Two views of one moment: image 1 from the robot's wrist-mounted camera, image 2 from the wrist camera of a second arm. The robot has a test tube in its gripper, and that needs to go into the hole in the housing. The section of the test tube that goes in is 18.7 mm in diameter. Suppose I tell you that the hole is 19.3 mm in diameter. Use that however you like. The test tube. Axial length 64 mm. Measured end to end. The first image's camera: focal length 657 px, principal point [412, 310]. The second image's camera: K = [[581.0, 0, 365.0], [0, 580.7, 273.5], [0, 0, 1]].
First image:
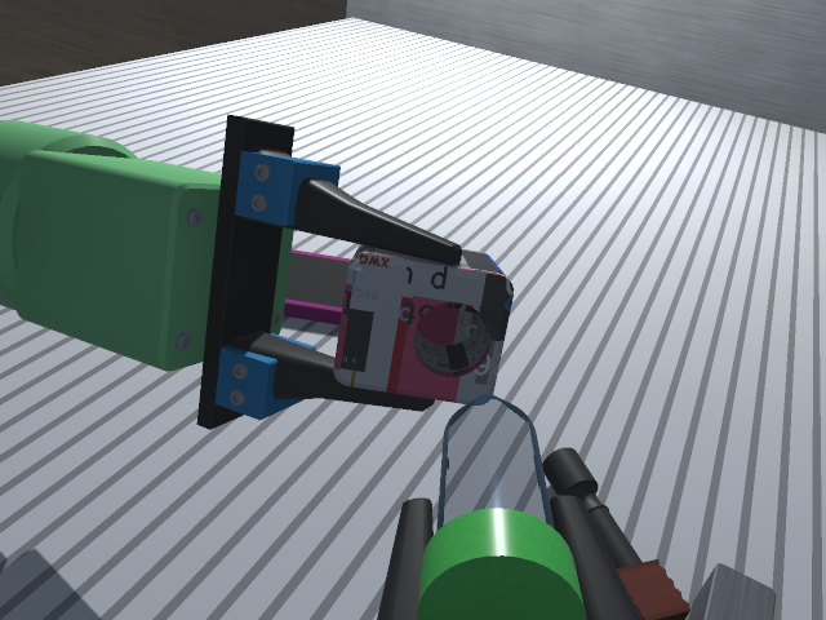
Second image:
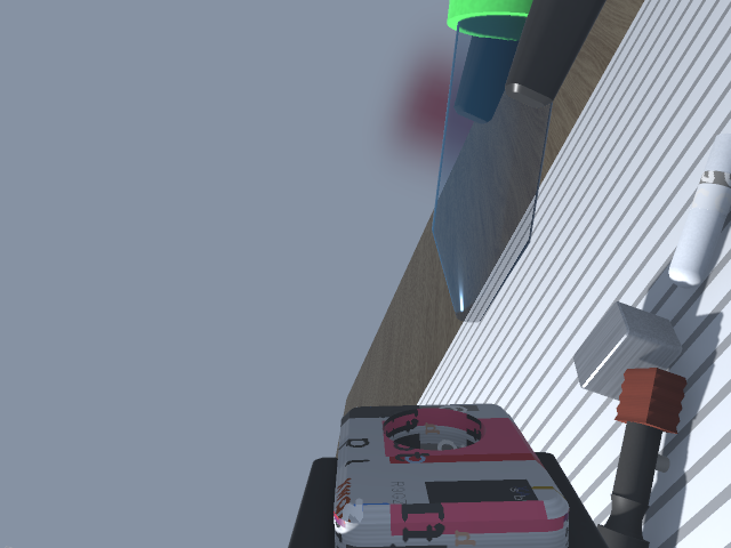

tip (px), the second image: [468, 319]
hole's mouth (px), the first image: [452, 340]
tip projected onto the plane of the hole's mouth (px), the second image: [467, 409]
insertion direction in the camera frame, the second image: [0.02, 0.99, 0.15]
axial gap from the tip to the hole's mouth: 19 mm
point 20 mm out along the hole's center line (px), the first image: [458, 364]
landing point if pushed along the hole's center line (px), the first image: [478, 375]
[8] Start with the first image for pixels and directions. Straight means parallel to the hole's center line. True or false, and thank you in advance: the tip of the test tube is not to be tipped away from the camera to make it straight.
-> False
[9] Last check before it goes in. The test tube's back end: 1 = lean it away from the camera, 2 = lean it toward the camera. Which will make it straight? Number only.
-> 2
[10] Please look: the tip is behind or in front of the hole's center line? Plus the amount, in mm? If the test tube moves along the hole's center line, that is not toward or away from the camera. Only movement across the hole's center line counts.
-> 11 mm behind
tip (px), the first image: [487, 402]
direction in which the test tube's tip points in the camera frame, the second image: [-0.10, 0.97, 0.21]
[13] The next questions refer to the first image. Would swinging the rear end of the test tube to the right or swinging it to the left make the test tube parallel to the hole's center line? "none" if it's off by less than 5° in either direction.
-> right
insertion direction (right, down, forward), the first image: [-0.01, -0.22, 0.97]
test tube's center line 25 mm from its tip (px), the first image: [491, 463]
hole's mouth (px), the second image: [433, 427]
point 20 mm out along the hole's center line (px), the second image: [433, 323]
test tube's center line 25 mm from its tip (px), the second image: [486, 192]
